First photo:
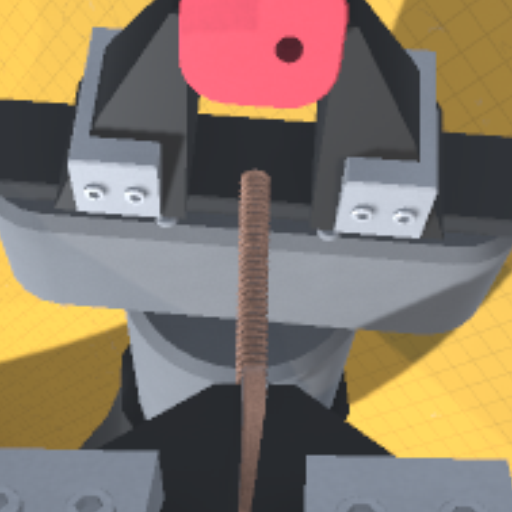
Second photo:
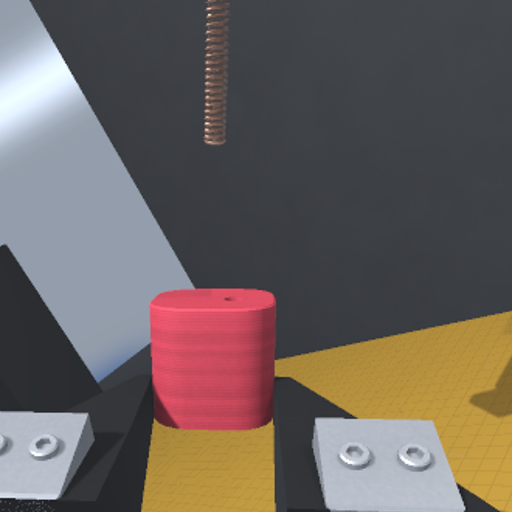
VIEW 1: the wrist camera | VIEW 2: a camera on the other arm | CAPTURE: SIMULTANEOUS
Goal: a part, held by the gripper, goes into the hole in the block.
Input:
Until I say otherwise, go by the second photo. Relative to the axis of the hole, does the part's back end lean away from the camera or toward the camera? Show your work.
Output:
If it were straight, the part would be seen about 95° from end-on
It's seen about 74° from end-on
Its back end leans 95 - 74 = 21° toward the camera, so its tip points away from the camera
Answer: Toward

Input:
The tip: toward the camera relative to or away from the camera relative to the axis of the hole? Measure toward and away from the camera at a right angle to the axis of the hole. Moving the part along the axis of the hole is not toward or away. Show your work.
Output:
The second photo: tip at (214, 142), hole at (234, 299)
The first photo: tip at (255, 177), hole at (289, 49)
Let g be the gap along the axis, d the offset away from the second photo's camera, and s the offset to the right in the second photo
s ≈ -3.6 mm
In the second photo it looks 27.9 mm out along the axis: 0.98 g + 0.18 d = 27.9
In the first photo it looks 16.4 mm out along the axis: 0.45 g - 0.89 d = 16.4
Solving: g = 29.1 mm, d = -3.7 mm
Answer: Toward
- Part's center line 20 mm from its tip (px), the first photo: (252, 309)
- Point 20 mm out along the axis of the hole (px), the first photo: (285, 118)
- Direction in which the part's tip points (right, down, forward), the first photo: [0.04, -0.91, 0.41]
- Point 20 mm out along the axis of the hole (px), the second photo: (234, 194)
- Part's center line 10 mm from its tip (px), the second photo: (216, 80)
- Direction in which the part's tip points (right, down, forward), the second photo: [0.00, 0.78, 0.62]
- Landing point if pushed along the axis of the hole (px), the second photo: (216, 302)
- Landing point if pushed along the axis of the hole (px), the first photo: (264, 71)

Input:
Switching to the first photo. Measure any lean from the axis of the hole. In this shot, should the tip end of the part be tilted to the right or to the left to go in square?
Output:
It should be tilted to the right.

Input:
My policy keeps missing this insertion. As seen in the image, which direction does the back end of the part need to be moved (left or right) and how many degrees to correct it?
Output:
Left, 3 degrees

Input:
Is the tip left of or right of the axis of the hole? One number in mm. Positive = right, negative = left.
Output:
-3.6

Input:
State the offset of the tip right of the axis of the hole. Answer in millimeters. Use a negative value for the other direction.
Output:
-3.6
